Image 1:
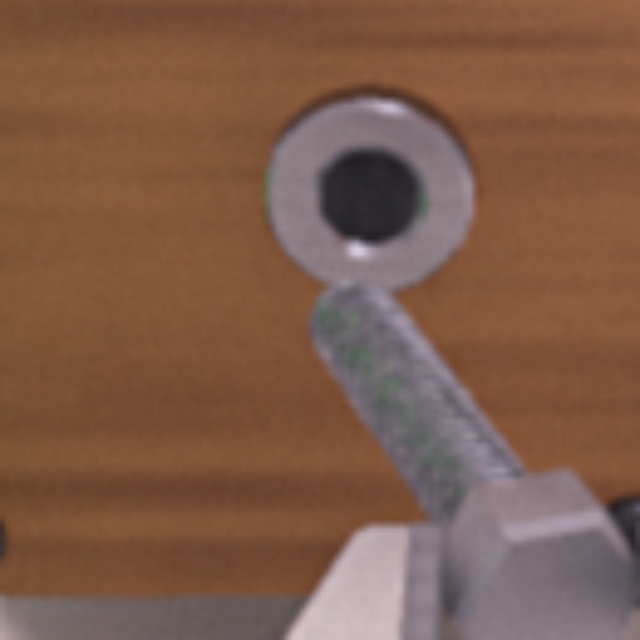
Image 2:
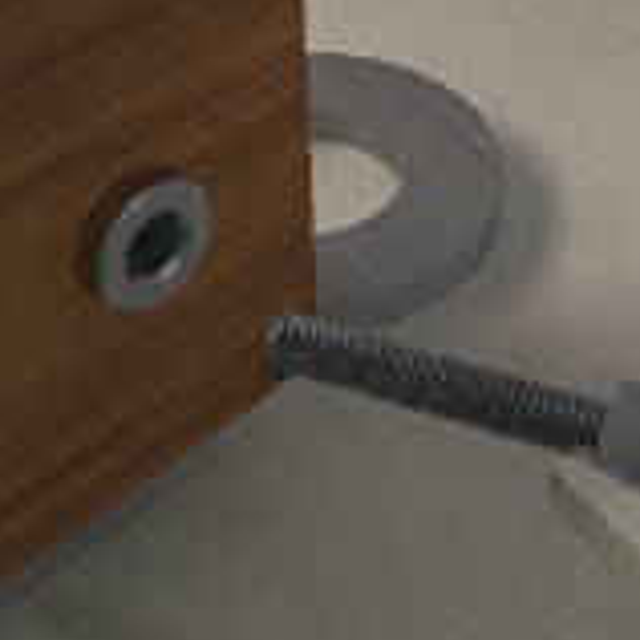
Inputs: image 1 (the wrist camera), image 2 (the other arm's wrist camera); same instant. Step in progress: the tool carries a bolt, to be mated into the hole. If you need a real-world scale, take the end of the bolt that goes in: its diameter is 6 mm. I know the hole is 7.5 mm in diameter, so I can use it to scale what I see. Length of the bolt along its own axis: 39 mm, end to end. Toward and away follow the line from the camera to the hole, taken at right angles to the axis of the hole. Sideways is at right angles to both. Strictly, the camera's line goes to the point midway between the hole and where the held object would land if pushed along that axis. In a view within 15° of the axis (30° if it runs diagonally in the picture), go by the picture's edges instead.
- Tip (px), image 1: [352, 319]
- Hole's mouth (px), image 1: [368, 201]
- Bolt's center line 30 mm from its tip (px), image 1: [499, 525]
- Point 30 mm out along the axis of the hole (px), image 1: [338, 394]
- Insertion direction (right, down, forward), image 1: [-0.01, -0.33, 0.94]
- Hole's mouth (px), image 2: [157, 248]
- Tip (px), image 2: [278, 338]
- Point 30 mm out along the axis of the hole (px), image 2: [369, 394]
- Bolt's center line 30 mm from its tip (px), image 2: [572, 424]
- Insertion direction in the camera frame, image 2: [-0.70, -0.40, 0.59]
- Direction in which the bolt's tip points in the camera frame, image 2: [-0.90, -0.21, 0.39]
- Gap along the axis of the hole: 0.0177 m
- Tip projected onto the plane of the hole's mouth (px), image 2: [158, 254]
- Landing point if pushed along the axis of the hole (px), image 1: [369, 212]
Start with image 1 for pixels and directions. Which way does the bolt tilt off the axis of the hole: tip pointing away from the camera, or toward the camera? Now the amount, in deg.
Away, 6 deg
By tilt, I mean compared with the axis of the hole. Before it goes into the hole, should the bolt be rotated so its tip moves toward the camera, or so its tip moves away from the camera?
It should be rotated so its tip moves toward the camera.
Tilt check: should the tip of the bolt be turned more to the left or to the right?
right
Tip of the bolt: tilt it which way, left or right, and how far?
18° to the right
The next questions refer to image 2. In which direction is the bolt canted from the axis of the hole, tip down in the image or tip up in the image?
Down
